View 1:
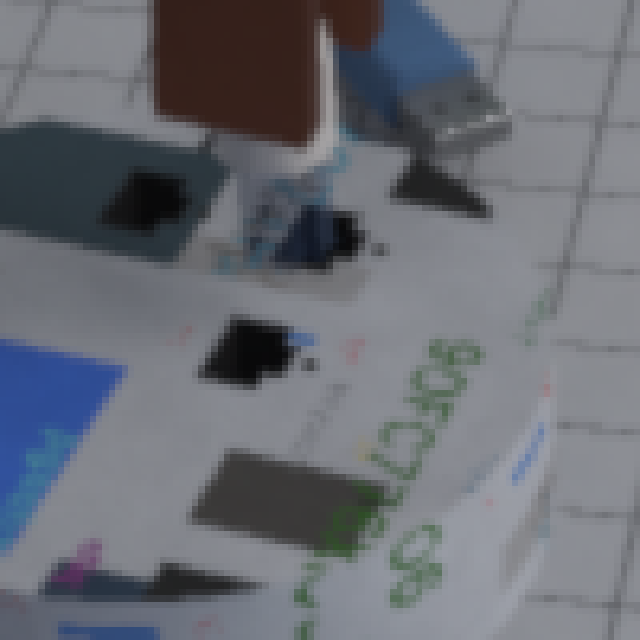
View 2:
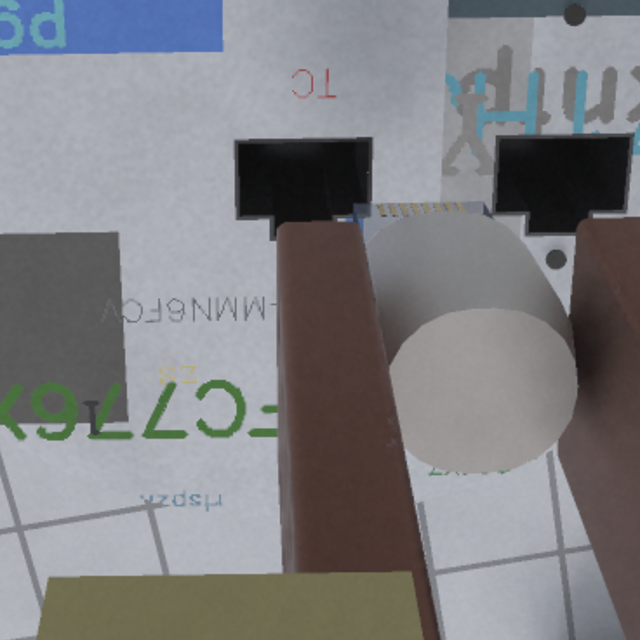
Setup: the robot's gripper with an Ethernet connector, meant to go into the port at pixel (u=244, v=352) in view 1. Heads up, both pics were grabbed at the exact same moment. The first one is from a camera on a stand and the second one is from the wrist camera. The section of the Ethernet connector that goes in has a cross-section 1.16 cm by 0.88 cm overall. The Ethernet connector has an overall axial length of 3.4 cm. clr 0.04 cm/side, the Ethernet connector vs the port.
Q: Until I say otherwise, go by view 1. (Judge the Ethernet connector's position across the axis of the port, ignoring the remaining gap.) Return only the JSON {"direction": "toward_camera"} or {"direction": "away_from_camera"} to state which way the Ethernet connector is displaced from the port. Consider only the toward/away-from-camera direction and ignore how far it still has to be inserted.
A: {"direction": "away_from_camera"}

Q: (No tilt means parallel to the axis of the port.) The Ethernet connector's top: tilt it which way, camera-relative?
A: Toward the camera.

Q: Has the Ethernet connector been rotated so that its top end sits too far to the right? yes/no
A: no

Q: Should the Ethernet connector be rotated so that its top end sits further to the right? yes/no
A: yes

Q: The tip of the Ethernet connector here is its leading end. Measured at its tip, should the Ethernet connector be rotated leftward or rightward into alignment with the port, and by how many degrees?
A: Leftward, 2°

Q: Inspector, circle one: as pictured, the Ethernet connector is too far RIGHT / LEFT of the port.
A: Right
